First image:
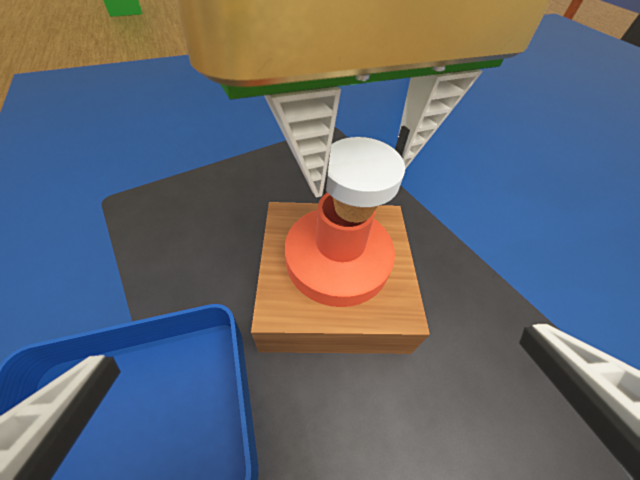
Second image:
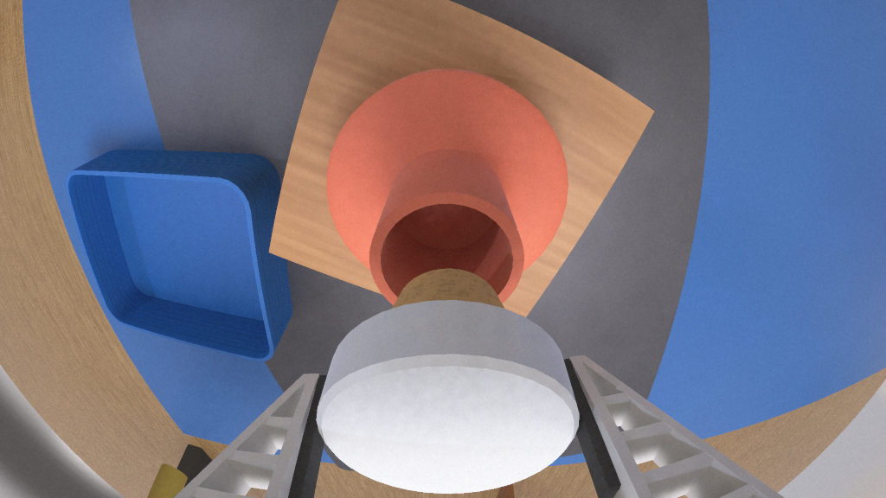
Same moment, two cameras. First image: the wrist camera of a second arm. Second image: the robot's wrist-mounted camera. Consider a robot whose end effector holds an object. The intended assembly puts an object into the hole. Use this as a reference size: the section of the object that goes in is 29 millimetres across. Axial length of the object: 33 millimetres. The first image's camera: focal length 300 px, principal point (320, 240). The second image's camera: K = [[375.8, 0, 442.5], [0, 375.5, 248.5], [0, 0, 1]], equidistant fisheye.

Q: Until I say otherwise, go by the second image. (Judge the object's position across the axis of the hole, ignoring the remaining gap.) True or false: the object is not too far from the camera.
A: False
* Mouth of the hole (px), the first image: (346, 208)
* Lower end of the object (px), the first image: (354, 207)
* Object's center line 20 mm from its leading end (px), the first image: (359, 180)
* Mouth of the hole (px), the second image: (446, 265)
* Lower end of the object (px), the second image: (448, 311)
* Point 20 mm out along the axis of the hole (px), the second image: (446, 326)
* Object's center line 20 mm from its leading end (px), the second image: (448, 383)
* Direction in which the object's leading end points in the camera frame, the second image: [0.01, -0.51, 0.86]
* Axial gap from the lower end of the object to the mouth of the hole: 7.5 mm
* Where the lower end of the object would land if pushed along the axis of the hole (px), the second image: (448, 290)
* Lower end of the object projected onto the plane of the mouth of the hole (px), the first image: (352, 216)
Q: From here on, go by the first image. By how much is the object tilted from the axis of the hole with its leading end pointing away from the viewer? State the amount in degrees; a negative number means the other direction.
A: 0
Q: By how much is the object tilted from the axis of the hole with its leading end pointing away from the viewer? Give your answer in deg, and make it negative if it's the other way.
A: 0
